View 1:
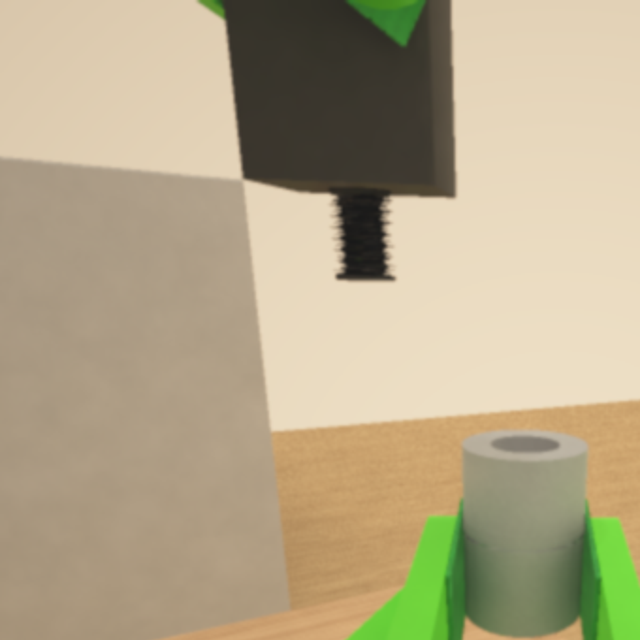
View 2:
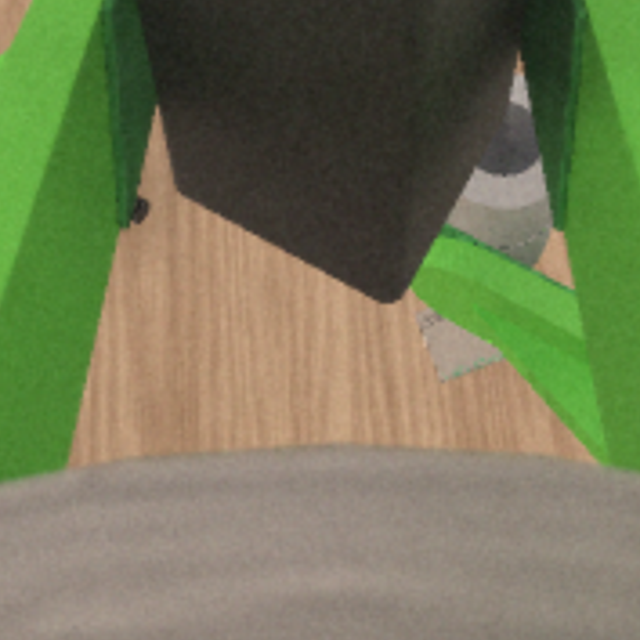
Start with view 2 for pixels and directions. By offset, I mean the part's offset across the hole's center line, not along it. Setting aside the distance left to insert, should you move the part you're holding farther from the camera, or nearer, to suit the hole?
Farther

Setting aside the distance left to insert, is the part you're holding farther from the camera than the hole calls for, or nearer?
Nearer

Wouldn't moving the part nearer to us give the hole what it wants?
No

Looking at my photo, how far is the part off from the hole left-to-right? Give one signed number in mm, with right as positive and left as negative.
-15 mm
